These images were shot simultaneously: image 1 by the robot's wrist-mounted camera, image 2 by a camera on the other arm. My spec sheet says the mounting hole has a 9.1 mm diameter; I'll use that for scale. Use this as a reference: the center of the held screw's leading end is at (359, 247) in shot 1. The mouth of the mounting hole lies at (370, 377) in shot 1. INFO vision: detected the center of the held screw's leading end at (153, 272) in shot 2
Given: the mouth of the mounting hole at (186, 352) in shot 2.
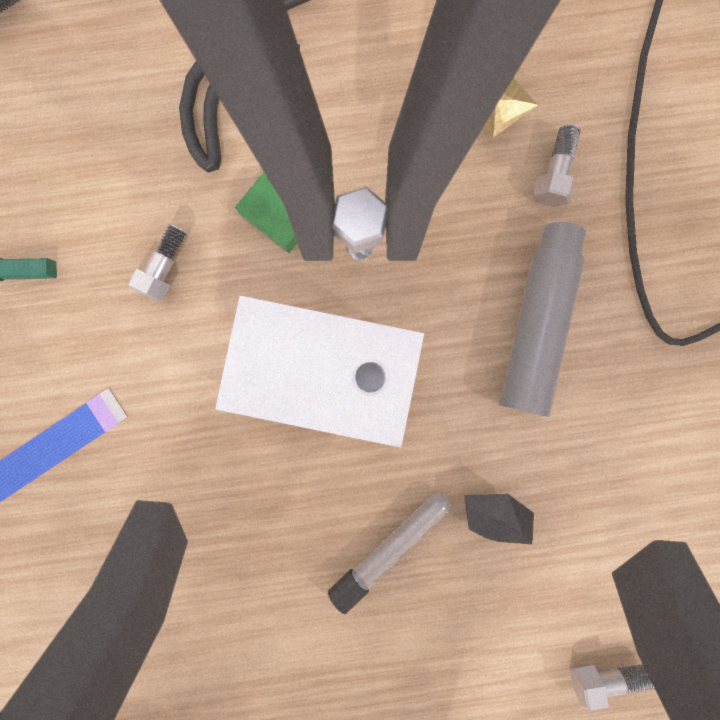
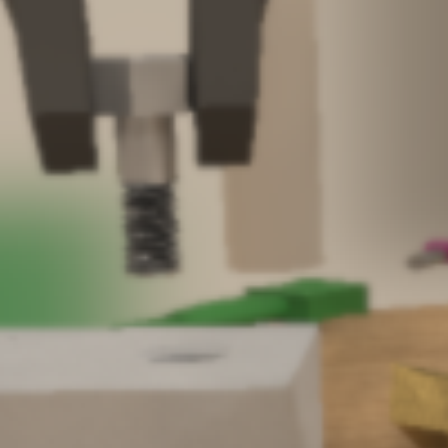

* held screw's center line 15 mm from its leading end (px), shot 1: (359, 231)
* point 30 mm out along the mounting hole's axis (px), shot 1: (373, 377)
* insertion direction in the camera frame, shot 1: [0.00, 0.03, 1.00]
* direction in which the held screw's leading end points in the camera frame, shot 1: [0.00, 0.03, 1.00]
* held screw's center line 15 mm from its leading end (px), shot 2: (146, 156)
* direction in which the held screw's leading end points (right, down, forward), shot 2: [0.04, 0.97, 0.26]
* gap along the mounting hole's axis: 3.7 mm
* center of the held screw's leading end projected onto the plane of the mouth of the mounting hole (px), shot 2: (155, 300)
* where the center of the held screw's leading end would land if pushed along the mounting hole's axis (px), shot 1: (359, 250)
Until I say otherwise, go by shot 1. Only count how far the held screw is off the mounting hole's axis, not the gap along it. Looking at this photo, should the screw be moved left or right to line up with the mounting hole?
It should be moved right.
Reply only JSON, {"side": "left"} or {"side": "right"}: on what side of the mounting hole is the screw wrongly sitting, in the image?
{"side": "left"}
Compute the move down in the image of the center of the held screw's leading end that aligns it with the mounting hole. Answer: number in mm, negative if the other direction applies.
37.4
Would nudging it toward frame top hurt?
Yes
